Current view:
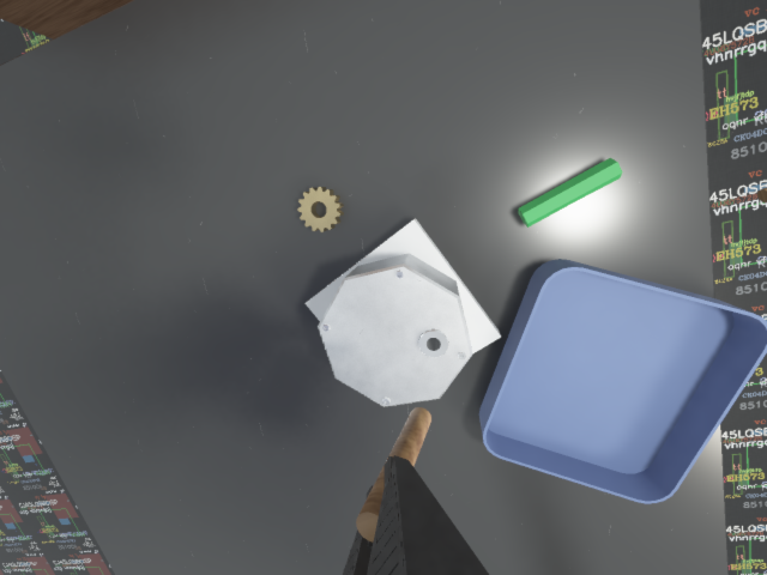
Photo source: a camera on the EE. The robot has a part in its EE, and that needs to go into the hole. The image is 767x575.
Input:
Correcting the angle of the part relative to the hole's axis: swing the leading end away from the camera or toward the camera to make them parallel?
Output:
toward
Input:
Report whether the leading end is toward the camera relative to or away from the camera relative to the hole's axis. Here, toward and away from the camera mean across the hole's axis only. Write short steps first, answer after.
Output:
Leading end at x=420, y=417, hole at x=433, y=344
Gap along the axis ≈ 90.1 mm
Pushed straight in, it lands at x=427, y=340
Its miss has a component of 2.8 px toward the camera
Scale that way ≈ 1.26 px/mm
Offset = 2.8 / 1.26 = 2.2 mm
Answer: toward
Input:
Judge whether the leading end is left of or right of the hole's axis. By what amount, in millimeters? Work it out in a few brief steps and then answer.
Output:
Leading end at x=420, y=417, hole at x=433, y=344
Gap along the axis ≈ 90.1 mm
Pushed straight in, it lands at x=427, y=340
Its miss has a component of 6.0 px left
Scale that way ≈ 1.38 px/mm
Offset = 6.0 / 1.38 = 4.3 mm
Answer: 4.3 mm left
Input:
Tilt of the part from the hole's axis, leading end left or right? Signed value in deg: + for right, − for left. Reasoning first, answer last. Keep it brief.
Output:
Leading end at x=420, y=417
50 mm back along its center line: x=388, y=490
If it were straight, that would be at x=412, y=506
The difference has a component of 25.9 px left
At about 2.88 px/mm, that's 25.9 / 2.88 = 9.0 mm
Its rear end leans asin(9.0 / 50) = 10° that way, so its leading end points right
Answer: 10
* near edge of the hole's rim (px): x=434, y=337
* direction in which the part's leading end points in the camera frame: [0.33, -0.17, 0.93]
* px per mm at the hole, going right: 1.4
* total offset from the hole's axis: 4.9 mm
